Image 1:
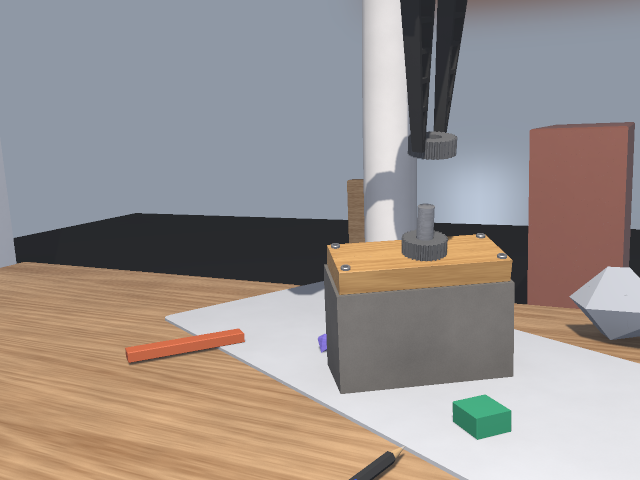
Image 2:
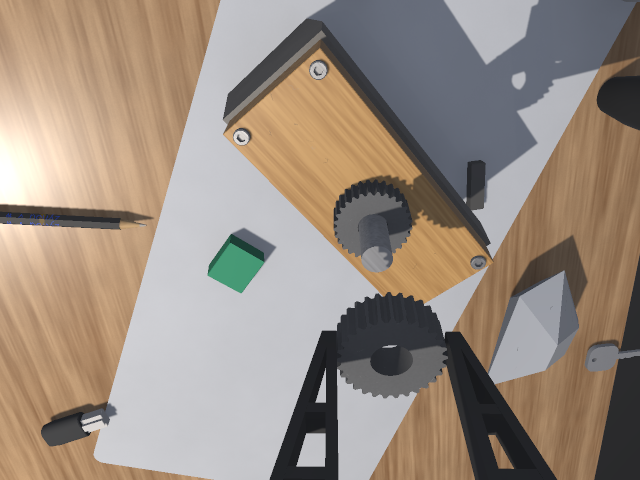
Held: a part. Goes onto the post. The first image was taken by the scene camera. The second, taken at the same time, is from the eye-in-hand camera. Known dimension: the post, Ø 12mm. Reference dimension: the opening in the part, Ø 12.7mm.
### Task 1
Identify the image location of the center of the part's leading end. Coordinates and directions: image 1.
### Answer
(431, 153)

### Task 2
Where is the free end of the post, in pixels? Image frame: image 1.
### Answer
(426, 206)

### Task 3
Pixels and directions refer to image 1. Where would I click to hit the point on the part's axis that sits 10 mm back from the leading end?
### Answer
(432, 139)

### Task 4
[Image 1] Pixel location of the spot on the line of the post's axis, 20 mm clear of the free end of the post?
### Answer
(427, 179)

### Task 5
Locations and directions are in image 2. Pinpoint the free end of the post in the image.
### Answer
(377, 259)

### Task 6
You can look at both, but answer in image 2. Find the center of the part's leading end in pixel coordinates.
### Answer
(388, 333)

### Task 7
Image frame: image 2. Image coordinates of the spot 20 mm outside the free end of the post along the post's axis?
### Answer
(381, 292)

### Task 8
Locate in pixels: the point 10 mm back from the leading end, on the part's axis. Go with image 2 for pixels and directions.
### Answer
(390, 356)

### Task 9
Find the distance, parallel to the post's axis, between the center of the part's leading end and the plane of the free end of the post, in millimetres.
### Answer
38.3 mm

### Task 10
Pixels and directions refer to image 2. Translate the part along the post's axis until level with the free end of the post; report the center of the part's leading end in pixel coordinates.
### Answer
(378, 263)

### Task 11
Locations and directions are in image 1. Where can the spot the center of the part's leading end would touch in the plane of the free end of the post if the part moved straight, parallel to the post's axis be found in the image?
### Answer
(429, 206)

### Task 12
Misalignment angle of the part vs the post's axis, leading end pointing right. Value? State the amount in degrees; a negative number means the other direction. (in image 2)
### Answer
0

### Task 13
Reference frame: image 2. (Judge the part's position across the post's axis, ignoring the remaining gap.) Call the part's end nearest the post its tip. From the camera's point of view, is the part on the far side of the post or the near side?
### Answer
The far side

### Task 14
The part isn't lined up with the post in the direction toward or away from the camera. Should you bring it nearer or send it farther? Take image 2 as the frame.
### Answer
Nearer

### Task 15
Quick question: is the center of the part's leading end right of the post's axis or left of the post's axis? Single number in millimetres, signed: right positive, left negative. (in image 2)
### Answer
0.3

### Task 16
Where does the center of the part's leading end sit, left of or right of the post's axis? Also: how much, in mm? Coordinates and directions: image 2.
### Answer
right, 0.3 mm
